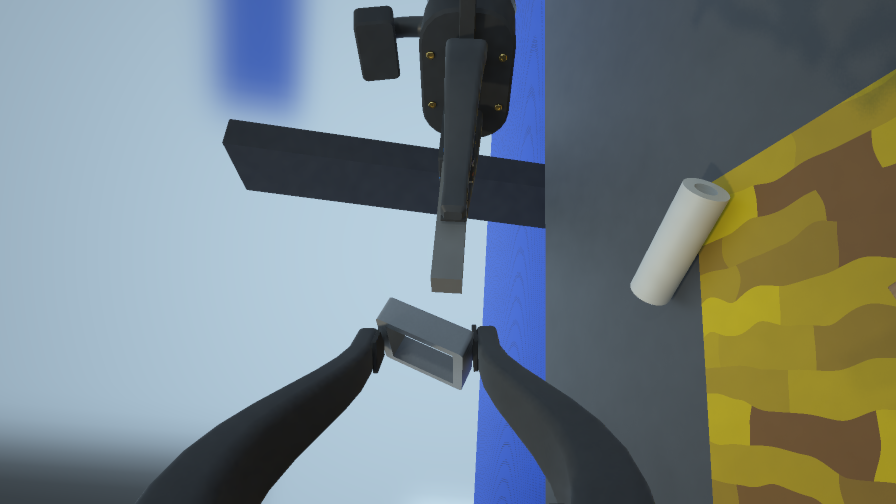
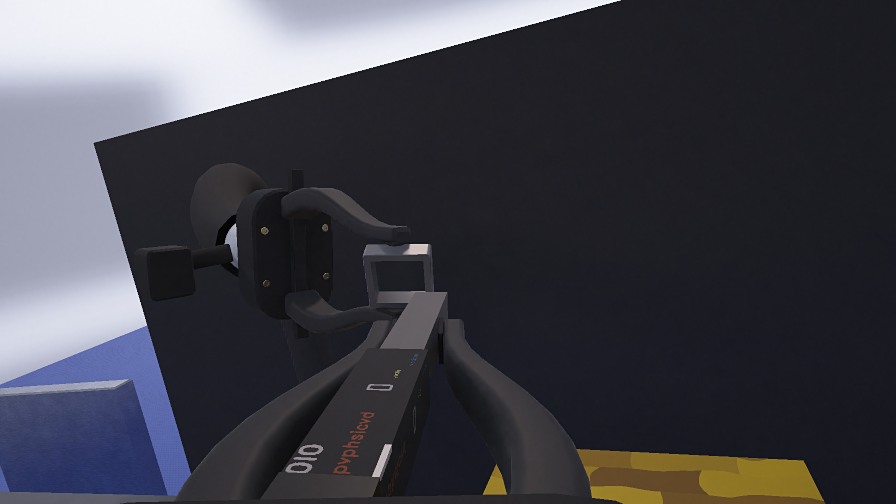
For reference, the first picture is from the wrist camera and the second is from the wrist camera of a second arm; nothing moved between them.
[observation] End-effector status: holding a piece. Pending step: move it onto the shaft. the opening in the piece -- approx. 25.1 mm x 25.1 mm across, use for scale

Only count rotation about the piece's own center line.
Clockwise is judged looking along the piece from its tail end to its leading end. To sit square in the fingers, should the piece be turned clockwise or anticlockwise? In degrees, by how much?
Anticlockwise, 1°
